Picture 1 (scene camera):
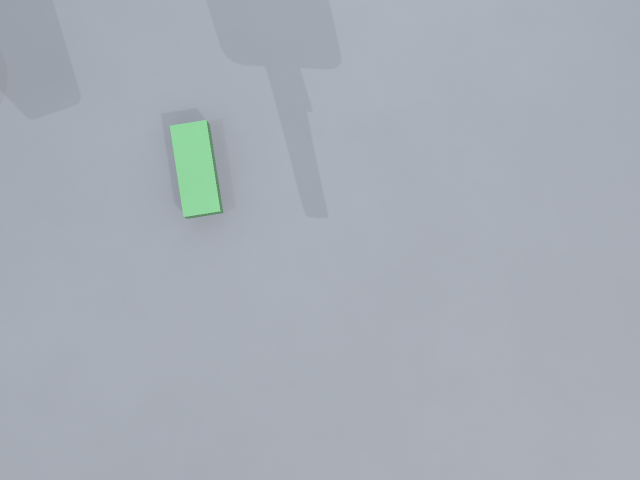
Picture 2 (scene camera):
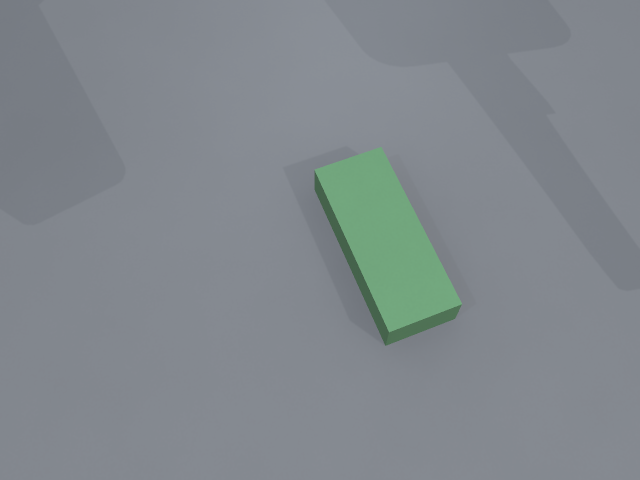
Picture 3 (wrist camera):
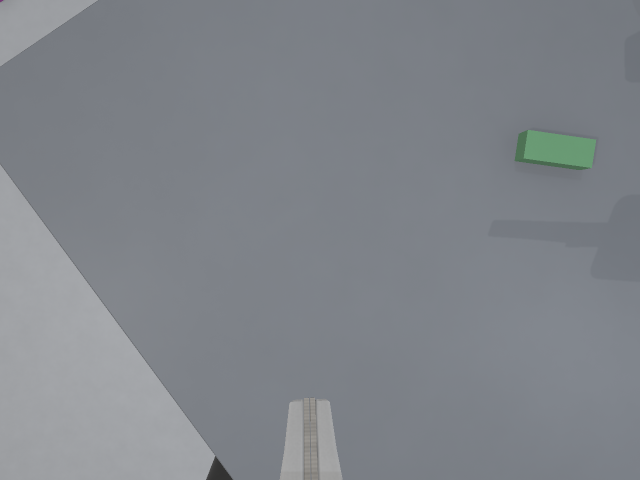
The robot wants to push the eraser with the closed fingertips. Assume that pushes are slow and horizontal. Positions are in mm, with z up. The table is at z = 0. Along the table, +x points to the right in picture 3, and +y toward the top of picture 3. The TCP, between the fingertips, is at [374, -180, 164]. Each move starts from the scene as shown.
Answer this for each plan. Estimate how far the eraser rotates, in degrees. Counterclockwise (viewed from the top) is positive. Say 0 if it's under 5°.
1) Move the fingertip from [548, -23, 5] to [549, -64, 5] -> 45
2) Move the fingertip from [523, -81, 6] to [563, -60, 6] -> -17
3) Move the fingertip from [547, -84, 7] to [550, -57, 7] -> -22
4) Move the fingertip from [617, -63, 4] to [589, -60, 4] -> 0
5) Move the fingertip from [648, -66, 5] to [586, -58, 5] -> 0
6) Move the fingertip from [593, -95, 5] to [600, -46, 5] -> 43
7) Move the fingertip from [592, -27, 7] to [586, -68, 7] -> -46
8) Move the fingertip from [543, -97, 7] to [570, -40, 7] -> -49
